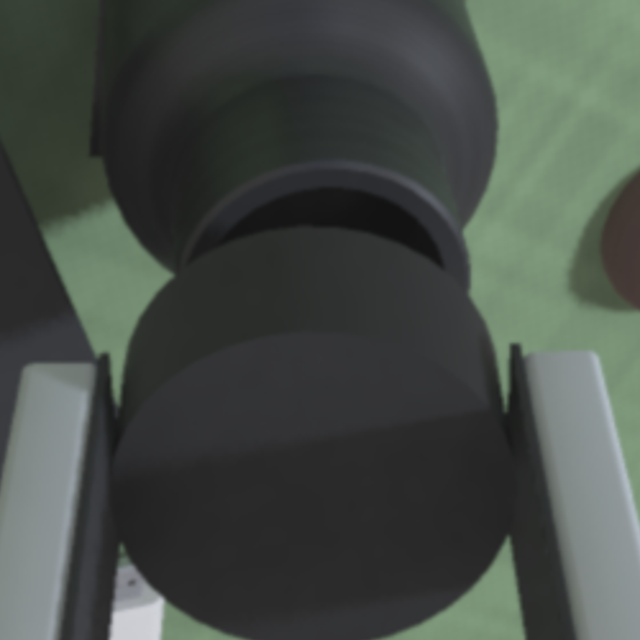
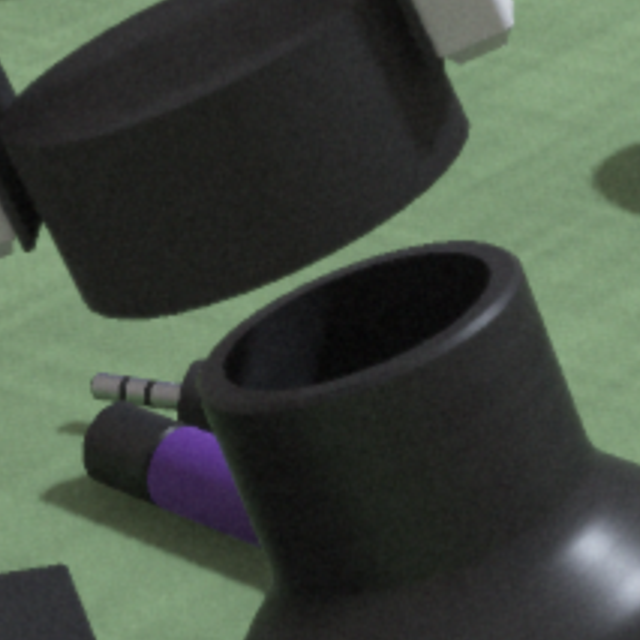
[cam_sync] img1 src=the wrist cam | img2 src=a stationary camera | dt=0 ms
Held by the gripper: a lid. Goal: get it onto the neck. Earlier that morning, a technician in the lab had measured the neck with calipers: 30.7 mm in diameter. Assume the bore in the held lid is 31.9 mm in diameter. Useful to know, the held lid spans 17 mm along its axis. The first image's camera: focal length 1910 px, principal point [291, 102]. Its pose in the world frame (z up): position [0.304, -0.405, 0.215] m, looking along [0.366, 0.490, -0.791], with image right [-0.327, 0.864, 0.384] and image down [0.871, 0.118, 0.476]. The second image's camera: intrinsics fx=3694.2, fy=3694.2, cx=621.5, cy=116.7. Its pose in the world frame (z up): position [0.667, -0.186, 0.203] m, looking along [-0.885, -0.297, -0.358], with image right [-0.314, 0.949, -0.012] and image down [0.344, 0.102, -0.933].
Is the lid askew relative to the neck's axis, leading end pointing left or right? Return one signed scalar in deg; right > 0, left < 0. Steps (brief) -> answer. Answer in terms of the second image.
Leading end at [277, 210]
10 mm back along its center line: [228, 110]
If it were straight, that would be at [235, 107]
The difference has a component of 7.7 px left
At about 11.71 px/mm, that's 7.7 / 11.71 = 0.7 mm
Its rear end leans asin(0.7 / 10) = 4° that way, so its leading end points right
So: +4
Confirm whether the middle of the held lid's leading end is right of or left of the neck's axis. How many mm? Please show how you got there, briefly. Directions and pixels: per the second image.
Leading end at [277, 210], neck at [356, 319]
Gap along the axis ≈ 12.6 mm
Pushed straight on, it lands at [328, 337]
Its miss has a component of 32.4 px left
Scale that way ≈ 11.41 px/mm
Offset = 32.4 / 11.41 = 2.8 mm
So: left, 2.8 mm
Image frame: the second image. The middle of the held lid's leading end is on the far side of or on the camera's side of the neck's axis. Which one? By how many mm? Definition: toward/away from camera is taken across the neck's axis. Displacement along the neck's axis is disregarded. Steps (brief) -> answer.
The second image: leading end at [277, 210], neck at [356, 319]
The first image: leading end at [310, 383], neck at [324, 291]
Let g be the gap along the axis, d the offset away from the second image's camera, and s the offset to the right in the second image
s ≈ -2.8 mm
In the second image it looks 11.4 mm out along the axis: 0.94 g + 0.34 d = 11.4
In the first image it looks 8.6 mm out along the axis: 0.57 g - 0.82 d - 0.04 s = 8.6
Solving: g = 12.7 mm, d = -1.5 mm
So: camera's side, 1.5 mm
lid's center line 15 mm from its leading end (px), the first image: [313, 484]
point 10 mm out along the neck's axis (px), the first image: [333, 349]
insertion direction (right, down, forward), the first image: [-0.07, -0.48, 0.87]
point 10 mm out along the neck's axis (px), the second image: [316, 219]
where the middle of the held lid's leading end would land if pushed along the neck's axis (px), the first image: [300, 309]
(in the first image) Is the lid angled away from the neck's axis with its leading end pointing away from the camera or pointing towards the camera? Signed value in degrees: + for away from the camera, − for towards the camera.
0
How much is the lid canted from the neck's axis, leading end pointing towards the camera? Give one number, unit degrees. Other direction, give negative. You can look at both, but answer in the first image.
0
